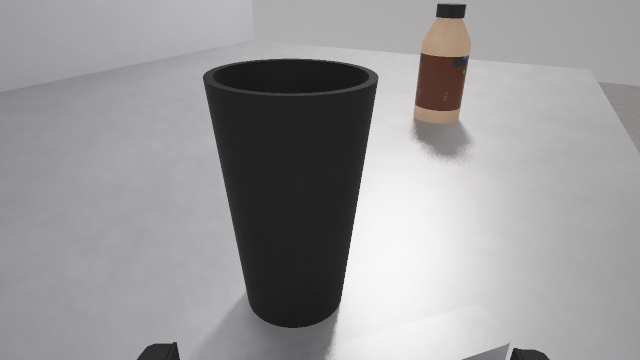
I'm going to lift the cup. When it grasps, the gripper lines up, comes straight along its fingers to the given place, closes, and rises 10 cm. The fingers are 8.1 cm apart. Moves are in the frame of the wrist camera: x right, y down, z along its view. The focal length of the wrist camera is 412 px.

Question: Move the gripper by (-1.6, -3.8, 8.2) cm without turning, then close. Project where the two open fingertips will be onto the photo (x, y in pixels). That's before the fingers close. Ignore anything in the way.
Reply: (206, 188) and (389, 191)

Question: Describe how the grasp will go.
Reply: It's held firmly, and lifts cleanly.

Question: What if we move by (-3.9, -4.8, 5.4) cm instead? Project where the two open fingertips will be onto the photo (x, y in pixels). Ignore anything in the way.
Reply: (124, 164) and (340, 167)
